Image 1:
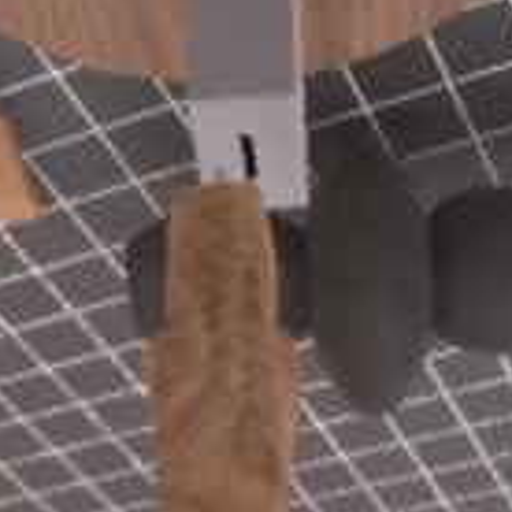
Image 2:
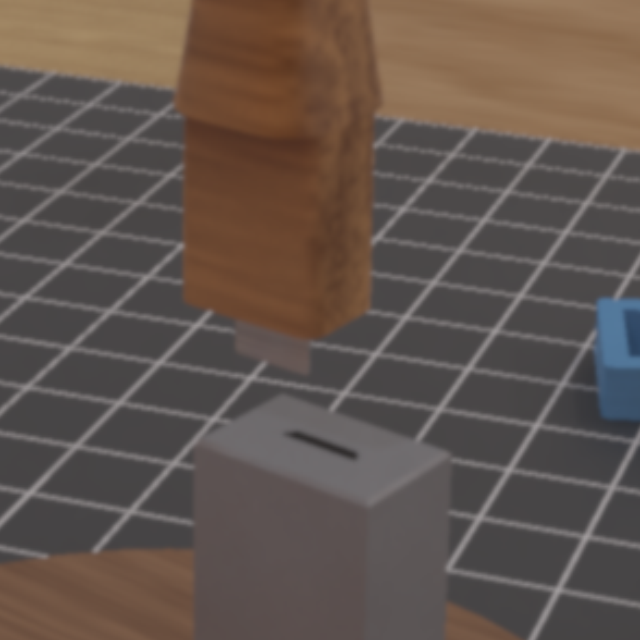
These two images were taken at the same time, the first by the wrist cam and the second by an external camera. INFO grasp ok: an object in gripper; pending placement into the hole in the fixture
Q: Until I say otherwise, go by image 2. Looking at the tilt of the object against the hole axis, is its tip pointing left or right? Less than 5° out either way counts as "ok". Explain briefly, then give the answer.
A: Tip at (275, 362)
20 mm back along its center line: (278, 133)
If it were straight, that would be at (279, 132)
The difference has a component of 0.2 px left
At about 12.56 px/mm, that's 0.2 / 12.56 = 0.0 mm
Its back end leans asin(0.0 / 20) = 0° that way
Answer: ok
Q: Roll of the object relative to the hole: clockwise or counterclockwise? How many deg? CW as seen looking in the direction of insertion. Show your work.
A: Across its tip, its midline runs from (240, 350) to (312, 373)
Matched to the hole, that would run from (241, 350) to (311, 374)
So it's rolled about 2° counterclockwise
Answer: counterclockwise, 2°
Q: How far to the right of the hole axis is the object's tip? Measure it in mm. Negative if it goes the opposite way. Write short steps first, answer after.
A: Tip at (275, 362), hole at (322, 444)
Gap along the axis ≈ 7.3 mm
Pushed straight in, it lands at (274, 443)
Its miss has a component of 48.3 px left
Scale that way ≈ 12.07 px/mm
Offset = 48.3 / 12.07 = 4.0 mm
Answer: -4.0
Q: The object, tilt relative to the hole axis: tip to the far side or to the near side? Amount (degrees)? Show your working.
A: Tip at (275, 362)
20 mm back along its center line: (278, 133)
If it were straight, that would be at (279, 132)
The difference has a component of 0.4 px to the near side
At about 4.27 px/mm, that's 0.4 / 4.27 = 0.1 mm
Its back end leans asin(0.1 / 20) = 0° that way
Answer: 0°
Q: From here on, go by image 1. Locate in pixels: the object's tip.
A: (224, 189)
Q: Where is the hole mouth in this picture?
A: (249, 157)
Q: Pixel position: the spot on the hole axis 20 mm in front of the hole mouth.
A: (251, 303)
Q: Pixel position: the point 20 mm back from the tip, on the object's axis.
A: (223, 345)
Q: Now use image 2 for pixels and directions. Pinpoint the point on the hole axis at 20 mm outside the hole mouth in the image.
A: (327, 219)
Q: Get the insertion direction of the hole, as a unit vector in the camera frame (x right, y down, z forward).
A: [-0.03, 0.96, 0.29]
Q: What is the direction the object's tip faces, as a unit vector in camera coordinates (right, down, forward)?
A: [-0.03, 0.95, 0.30]
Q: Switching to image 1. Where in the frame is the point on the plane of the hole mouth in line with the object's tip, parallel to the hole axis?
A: (224, 138)
